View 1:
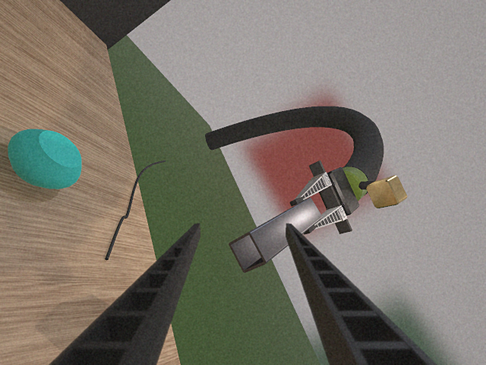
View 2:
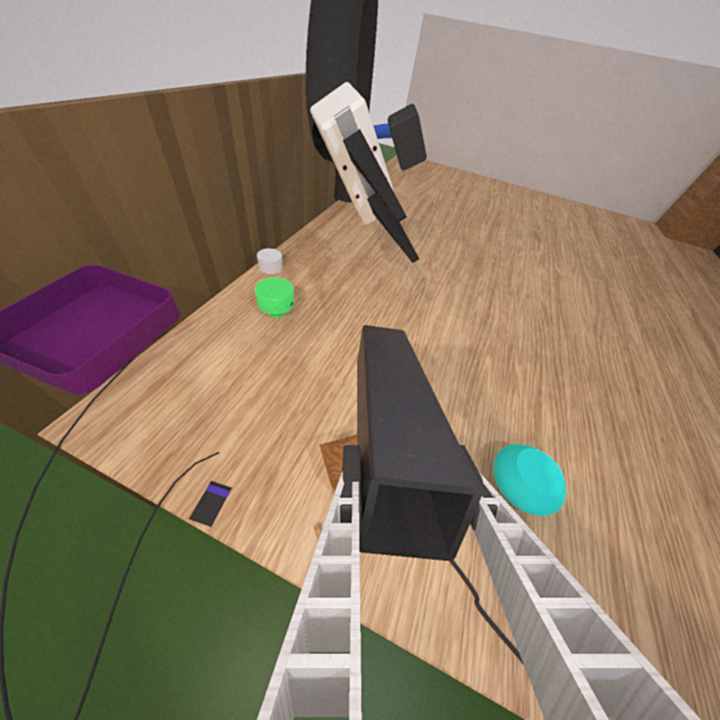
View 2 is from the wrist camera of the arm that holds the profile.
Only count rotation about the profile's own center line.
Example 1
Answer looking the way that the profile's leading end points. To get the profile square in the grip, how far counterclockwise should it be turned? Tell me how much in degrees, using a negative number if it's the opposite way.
8
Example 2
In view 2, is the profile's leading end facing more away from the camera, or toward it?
Away
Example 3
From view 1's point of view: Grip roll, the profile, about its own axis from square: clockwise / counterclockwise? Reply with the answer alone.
Counterclockwise
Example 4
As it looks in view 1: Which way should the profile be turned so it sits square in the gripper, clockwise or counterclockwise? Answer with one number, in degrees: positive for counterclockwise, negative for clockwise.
-8
